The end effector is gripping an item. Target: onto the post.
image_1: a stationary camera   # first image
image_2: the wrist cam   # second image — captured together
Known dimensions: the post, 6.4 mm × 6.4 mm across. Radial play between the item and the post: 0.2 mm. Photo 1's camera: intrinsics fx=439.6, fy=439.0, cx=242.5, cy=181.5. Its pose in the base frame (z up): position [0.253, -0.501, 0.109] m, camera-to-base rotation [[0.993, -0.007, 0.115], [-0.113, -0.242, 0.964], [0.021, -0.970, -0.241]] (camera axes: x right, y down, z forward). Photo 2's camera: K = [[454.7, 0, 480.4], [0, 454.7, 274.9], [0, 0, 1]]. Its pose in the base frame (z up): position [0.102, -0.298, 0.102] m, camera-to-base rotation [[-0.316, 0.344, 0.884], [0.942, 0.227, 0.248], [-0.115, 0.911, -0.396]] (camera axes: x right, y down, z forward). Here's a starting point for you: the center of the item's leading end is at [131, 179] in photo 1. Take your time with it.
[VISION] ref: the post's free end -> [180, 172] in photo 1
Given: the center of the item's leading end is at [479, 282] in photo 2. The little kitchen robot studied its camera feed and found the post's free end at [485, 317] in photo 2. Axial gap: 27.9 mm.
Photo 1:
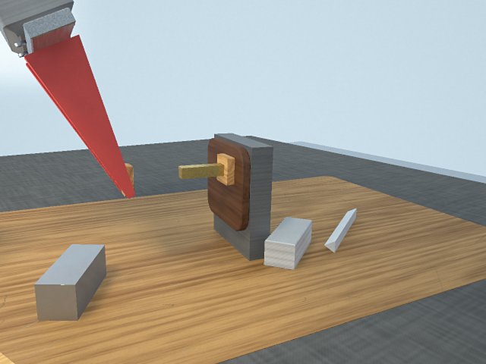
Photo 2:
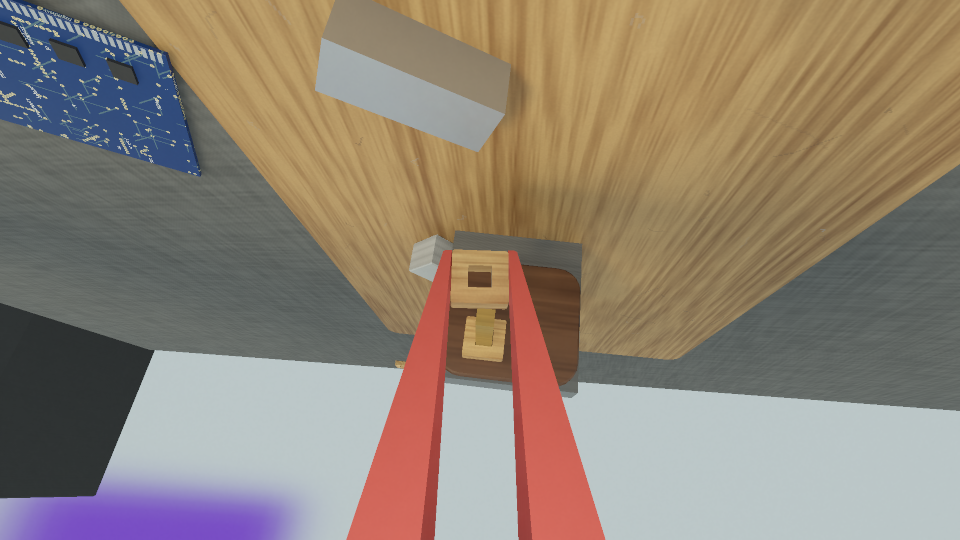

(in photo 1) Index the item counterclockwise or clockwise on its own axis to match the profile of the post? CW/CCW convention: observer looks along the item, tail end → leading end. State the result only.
Clockwise

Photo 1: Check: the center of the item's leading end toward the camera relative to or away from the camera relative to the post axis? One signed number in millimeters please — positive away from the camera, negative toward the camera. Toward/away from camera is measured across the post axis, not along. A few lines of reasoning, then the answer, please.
Photo 1: leading end at [131, 179], post at [180, 172]
Photo 2: leading end at [479, 282], post at [485, 317]
Let g be the gap along the axis, d the offset away from photo 1's camera, and s the offset downward in photo 1
s ≈ 1.7 mm
In photo 1 it looks 26.2 mm out along the axis: 0.96 g + 0.28 d = 26.2
In photo 2 it looks -2.4 mm across the axis (right is positive): 0.98 d - 0.17 s = -2.4
Solving: g = 27.9 mm, d = -2.2 mm
=> -2.2

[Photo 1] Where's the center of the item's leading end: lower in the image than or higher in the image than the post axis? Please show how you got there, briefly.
Leading end at [131, 179], post at [180, 172]
Gap along the axis ≈ 27.9 mm
Pushed straight on, it lands at [181, 175]
Its miss has a component of 3.0 px down in the image
Scale that way ≈ 1.75 px/mm
Offset = 3.0 / 1.75 = 1.7 mm
=> Lower

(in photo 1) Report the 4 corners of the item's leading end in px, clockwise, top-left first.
[128, 163], [133, 165], [134, 196], [130, 191]

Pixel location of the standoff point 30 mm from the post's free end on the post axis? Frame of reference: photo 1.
[126, 176]

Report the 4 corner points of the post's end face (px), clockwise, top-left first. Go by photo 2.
[477, 307], [495, 309], [493, 327], [475, 325]

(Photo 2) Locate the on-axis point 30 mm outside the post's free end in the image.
[487, 284]

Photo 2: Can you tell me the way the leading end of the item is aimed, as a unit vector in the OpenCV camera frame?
[-0.06, 0.39, 0.92]

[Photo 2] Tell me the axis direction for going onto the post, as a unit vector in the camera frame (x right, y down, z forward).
[-0.01, 0.40, 0.92]

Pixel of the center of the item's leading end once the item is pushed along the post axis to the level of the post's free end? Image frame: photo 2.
[478, 313]
